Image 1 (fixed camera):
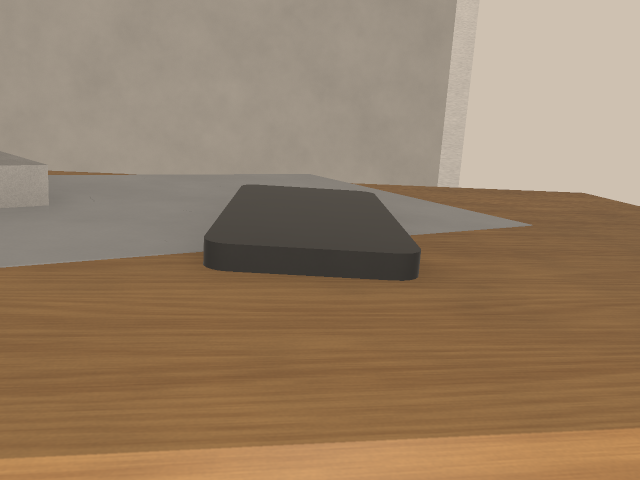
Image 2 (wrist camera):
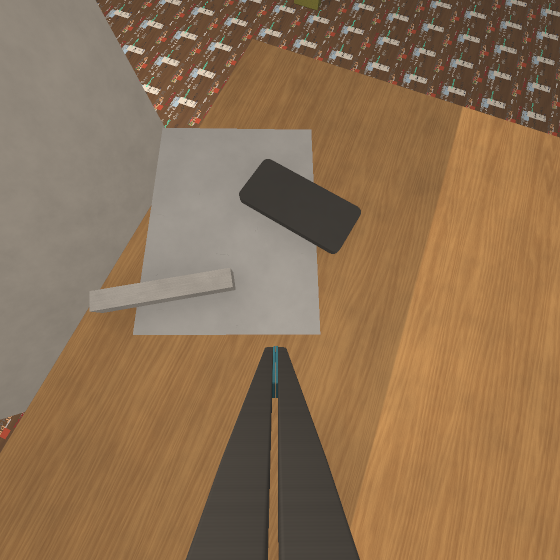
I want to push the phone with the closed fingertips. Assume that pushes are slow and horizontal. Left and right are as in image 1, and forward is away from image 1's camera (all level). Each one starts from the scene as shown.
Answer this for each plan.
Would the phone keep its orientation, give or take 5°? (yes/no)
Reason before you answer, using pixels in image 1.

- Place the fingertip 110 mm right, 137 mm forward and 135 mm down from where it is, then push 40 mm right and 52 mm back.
Center of mass: (309, 220)
Path: (217, 192) to (286, 214)
The line of the push goes through the center of mass.
The fingertip meets that side 54° from head-on, so it slides along it, and the force ends up left of the center of mass.
That turns it clockwise.
Answer: no

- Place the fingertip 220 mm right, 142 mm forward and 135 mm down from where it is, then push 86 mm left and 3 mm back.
Center of mass: (309, 220)
Path: (418, 203) to (262, 193)
Looking along the push, its line passes 70 mm right of the center of mass.
Pushing on the right turns it counterclockwise.
Answer: no

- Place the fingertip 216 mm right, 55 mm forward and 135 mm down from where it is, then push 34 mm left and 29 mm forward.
Center of mass: (309, 220)
Path: (441, 235) to (354, 217)
Looking along the push, its line passes 24 mm right of the center of mass.
Pushing on the right turns it counterclockwise.
Answer: no

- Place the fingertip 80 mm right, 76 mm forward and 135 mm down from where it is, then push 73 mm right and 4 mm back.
Center of mass: (309, 220)
Path: (127, 204) to (290, 217)
Looking along the push, its line passes 1 mm left of the center of mass.
That leaves almost no lever to turn it.
Answer: yes

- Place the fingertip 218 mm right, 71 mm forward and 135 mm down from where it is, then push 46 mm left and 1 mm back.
Center of mass: (309, 220)
Path: (439, 227) to (335, 221)
Looking along the push, its line passes 1 mm left of the center of mass.
That leaves almost no lever to turn it.
Answer: yes
